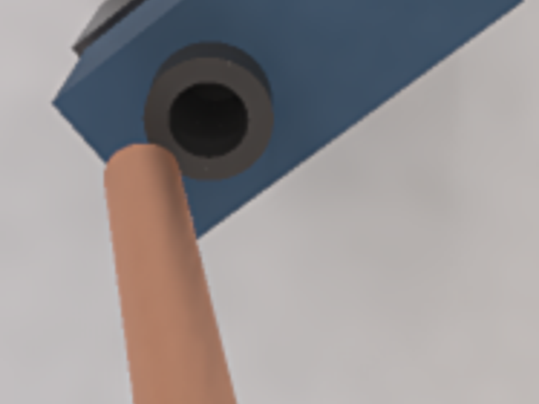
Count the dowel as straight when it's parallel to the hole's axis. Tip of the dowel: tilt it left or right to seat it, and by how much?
Right by 14.4°
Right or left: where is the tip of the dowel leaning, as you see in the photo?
left
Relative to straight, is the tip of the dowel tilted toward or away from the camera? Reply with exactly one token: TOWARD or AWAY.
TOWARD
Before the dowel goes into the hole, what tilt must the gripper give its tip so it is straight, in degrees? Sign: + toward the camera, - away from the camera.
-10.7°
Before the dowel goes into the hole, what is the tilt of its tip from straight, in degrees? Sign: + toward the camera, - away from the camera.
+10.7°
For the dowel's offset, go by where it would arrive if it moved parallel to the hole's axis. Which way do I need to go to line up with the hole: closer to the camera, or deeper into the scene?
Closer to the camera.
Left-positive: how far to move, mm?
-7 mm
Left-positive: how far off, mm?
7 mm
